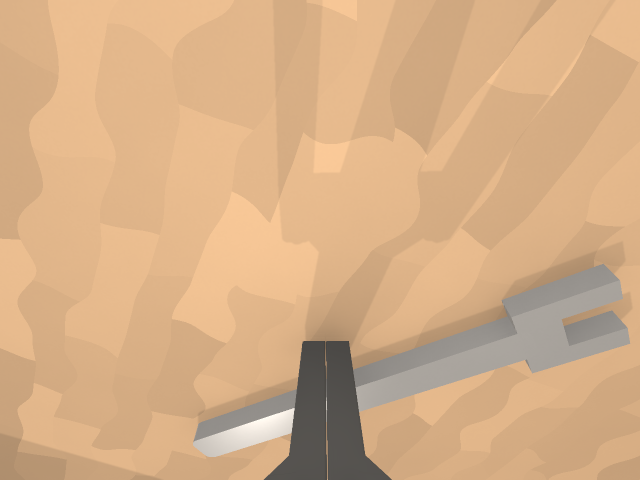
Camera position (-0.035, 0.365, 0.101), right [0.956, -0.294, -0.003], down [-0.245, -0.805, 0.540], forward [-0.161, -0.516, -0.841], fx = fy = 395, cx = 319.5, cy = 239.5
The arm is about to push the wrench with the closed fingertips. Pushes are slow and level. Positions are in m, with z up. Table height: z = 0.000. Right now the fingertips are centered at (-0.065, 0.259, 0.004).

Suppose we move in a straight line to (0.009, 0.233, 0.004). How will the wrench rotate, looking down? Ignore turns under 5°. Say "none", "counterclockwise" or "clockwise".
clockwise

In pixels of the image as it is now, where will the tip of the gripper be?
(545, 359)

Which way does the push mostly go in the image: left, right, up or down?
right

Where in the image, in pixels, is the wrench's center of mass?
(398, 376)

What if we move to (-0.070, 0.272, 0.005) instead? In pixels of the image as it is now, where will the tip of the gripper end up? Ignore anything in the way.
(301, 335)
